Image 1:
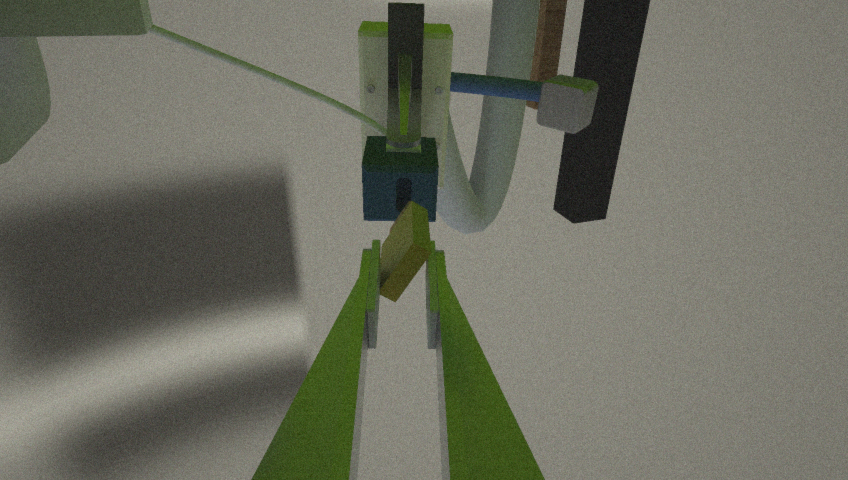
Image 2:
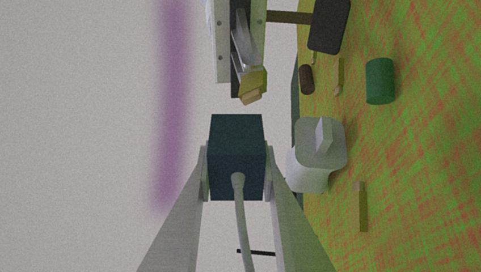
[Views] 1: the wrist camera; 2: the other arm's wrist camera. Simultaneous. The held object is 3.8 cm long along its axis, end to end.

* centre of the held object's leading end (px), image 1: x=404, y=218
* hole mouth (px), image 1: x=403, y=195
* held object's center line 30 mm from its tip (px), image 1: x=404, y=259
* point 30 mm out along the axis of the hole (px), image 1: x=403, y=232
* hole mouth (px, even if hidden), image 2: x=237, y=132
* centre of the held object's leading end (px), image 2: x=251, y=99
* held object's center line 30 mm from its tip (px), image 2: x=253, y=79
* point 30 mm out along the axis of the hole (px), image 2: x=237, y=104
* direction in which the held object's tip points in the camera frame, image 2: [-0.09, 0.62, -0.78]
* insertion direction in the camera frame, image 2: [0.01, 0.62, -0.78]
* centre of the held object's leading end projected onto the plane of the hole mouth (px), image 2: x=254, y=131
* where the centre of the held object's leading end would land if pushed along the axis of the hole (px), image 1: x=405, y=175
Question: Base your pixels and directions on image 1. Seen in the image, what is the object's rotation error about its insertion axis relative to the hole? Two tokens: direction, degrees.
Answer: clockwise 30.7
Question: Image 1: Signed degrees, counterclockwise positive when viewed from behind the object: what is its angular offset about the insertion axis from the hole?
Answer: -30.7
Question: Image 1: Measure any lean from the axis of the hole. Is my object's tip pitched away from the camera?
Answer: Yes.
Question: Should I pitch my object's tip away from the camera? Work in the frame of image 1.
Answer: No.
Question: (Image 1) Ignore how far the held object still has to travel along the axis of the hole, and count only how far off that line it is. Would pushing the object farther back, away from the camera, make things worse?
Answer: No
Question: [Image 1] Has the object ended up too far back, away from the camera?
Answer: No
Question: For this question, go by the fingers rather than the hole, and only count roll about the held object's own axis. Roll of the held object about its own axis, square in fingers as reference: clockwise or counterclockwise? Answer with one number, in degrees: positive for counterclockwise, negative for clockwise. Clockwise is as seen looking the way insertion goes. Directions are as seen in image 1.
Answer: -30.7
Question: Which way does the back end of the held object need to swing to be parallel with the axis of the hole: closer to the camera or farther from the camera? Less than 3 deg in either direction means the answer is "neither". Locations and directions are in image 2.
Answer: neither
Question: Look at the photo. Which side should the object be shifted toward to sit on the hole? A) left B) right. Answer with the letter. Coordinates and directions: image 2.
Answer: A
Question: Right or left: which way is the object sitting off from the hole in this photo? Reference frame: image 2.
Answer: right
